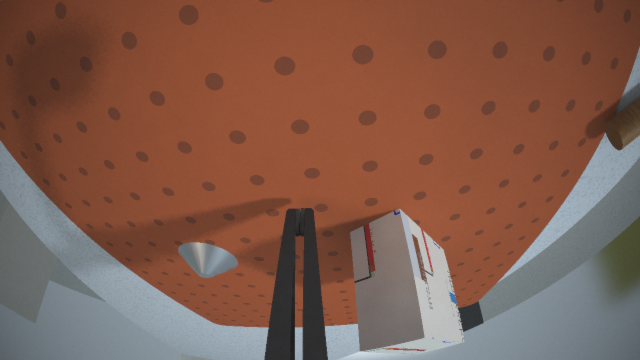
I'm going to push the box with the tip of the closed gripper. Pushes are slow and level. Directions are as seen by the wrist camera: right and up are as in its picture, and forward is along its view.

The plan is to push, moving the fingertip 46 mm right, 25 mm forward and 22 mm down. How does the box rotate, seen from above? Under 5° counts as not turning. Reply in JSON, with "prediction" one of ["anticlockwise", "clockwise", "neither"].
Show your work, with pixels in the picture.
The push goes from (300, 210) to (377, 240).
In the picture, it goes mostly right.
The center of mass is at (412, 291). Projected to the push's height, it's at (405, 254).
The push's line passes through the center of mass.
Pushing right, through the center of mass, slides it with almost no turn.
Answer: {"prediction": "neither"}

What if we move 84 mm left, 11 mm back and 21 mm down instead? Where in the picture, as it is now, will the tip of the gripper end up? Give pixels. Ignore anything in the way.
(151, 246)

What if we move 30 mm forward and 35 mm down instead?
(304, 258)

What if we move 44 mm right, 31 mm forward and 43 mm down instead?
(372, 269)
